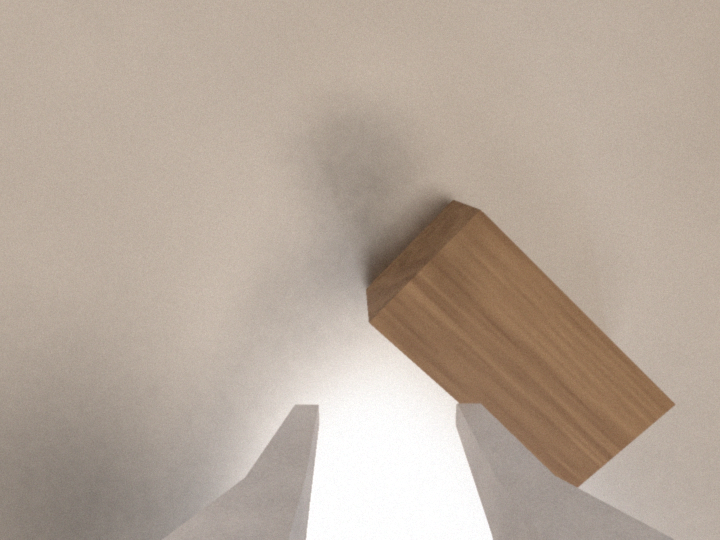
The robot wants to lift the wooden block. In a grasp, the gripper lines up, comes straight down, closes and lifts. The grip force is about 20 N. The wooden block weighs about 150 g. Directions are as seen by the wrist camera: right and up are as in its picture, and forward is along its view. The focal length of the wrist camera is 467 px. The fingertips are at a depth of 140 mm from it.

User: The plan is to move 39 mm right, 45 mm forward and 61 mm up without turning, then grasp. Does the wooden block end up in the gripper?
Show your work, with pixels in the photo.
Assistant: Open fingertips: [428, 226] and [531, 226]
Their height above the table: 14 mm
Way in: a finger hits the wooden block at [442, 248].
Answer: No.

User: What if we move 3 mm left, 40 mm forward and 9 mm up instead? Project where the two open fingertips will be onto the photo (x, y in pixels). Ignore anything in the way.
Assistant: [321, 358] and [427, 357]

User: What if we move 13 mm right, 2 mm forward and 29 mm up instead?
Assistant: [362, 317] and [496, 317]

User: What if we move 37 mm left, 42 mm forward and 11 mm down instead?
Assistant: [232, 409] and [337, 408]

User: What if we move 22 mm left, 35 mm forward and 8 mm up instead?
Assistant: [269, 362] and [379, 361]

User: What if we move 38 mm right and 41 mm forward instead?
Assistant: [425, 381] and [530, 380]

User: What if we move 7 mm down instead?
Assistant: [319, 437] and [455, 436]

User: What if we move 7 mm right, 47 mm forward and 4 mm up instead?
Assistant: [346, 368] and [448, 368]
